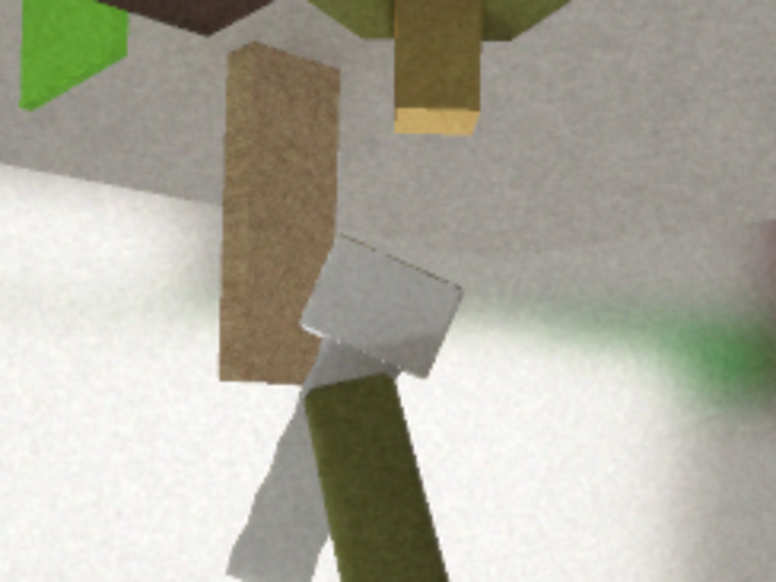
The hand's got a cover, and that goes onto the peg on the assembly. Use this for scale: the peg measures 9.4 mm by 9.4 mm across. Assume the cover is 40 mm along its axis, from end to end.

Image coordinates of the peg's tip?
(435,122)
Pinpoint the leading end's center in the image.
(399,268)
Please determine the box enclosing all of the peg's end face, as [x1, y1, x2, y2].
[394, 107, 480, 135]
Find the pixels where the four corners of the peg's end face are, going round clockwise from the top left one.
(396,107), (480,110), (471,135), (394,132)
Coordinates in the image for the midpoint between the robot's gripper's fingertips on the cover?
(347,384)
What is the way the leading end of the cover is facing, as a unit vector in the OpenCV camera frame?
[0.40, -0.92, 0.00]
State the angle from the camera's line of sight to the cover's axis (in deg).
83
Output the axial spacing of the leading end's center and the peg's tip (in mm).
16
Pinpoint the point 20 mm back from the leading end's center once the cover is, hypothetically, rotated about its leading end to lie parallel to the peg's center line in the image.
(398,435)
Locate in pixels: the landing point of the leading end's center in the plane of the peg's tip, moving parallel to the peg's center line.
(400,131)
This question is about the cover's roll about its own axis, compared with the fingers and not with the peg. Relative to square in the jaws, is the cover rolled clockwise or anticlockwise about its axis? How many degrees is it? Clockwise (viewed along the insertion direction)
1 deg clockwise
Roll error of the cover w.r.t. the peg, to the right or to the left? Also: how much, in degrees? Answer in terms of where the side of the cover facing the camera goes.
1 deg right
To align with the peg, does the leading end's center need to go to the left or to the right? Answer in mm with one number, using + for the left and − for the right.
-4
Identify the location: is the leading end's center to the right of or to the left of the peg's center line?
Left
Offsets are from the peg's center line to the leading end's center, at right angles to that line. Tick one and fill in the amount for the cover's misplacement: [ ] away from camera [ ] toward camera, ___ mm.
Away from camera, 4 mm
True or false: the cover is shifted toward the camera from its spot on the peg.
False
